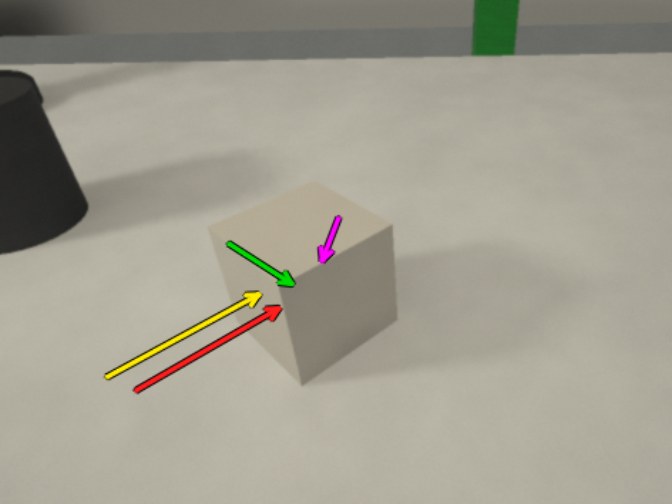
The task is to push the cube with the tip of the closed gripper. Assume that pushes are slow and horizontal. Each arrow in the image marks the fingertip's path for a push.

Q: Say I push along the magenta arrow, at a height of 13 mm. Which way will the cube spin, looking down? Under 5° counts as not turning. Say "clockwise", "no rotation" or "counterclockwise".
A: no rotation
